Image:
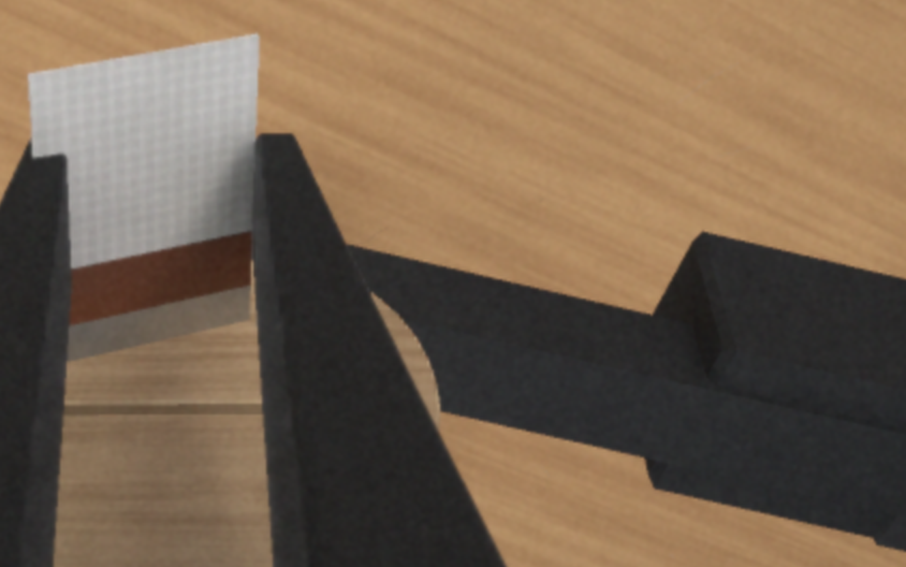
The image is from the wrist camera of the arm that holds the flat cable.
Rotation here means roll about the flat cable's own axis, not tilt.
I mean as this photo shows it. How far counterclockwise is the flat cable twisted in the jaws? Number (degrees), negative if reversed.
20
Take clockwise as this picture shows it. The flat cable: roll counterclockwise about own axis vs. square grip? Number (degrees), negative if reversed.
20
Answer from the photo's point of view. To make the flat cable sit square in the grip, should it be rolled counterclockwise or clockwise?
Clockwise
